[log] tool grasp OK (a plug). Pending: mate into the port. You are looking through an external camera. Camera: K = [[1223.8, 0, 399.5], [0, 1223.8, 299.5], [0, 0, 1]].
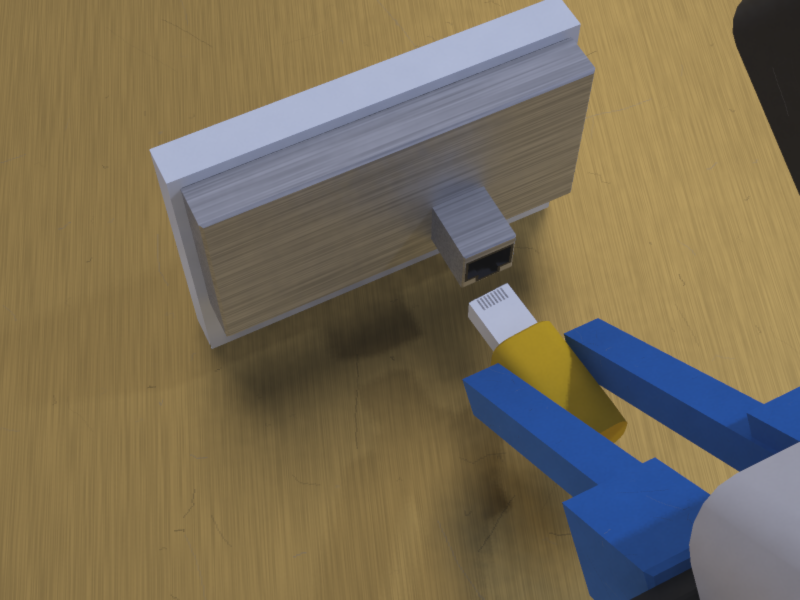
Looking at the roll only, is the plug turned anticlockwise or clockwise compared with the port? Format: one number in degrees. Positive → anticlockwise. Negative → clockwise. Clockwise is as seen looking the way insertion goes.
0
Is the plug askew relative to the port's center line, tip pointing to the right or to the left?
left
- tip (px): (487, 299)
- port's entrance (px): (489, 262)
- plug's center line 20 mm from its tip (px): (531, 357)
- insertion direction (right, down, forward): [-0.45, -0.77, 0.46]
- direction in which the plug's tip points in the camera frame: [-0.51, -0.73, 0.46]
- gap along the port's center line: 8.6 mm
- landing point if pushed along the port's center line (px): (471, 273)
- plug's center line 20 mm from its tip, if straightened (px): (525, 361)
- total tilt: 4°
